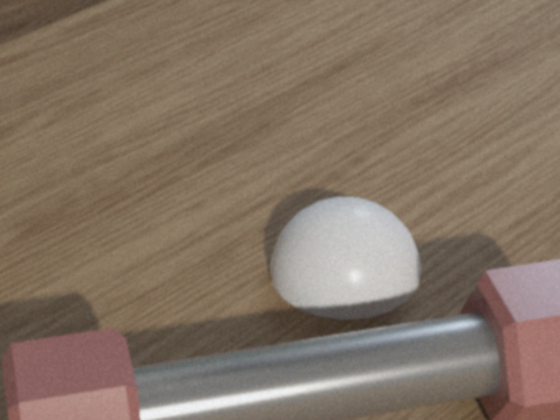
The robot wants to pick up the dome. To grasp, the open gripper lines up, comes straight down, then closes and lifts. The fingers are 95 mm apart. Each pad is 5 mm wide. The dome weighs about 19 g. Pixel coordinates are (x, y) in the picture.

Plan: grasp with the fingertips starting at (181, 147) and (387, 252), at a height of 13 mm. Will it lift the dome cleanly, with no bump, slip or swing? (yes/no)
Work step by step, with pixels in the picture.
Way in: a finger hits the dome at (385, 236).
Answer: no
